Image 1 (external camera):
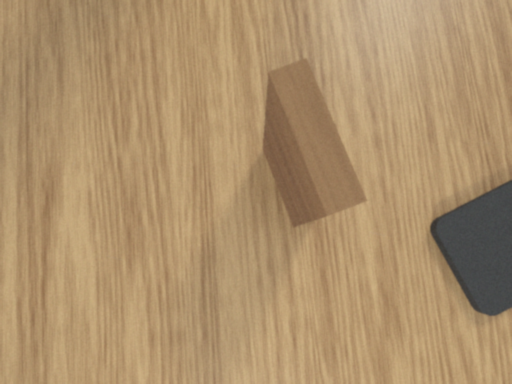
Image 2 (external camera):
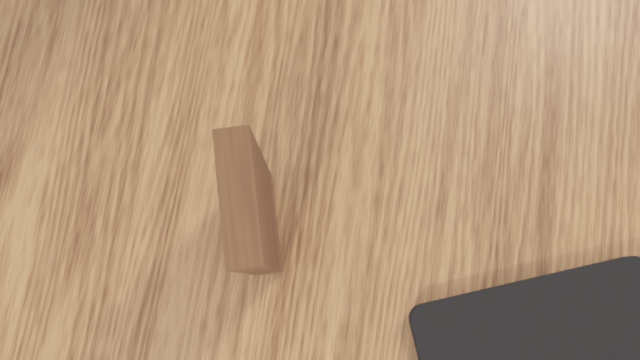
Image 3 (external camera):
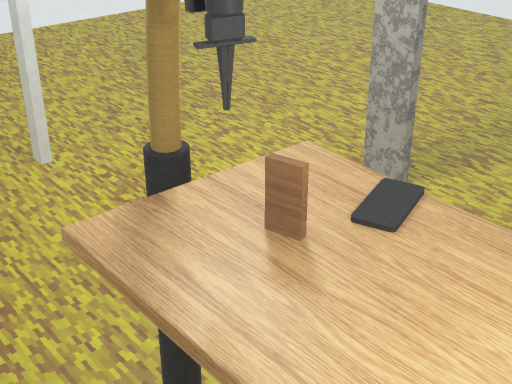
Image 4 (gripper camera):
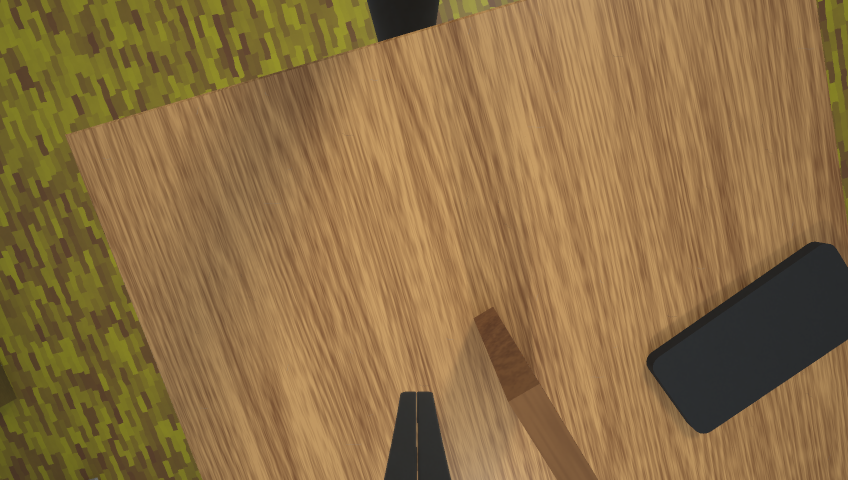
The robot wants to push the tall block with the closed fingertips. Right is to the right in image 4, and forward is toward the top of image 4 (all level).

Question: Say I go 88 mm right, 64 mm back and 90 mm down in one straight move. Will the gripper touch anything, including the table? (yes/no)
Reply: yes
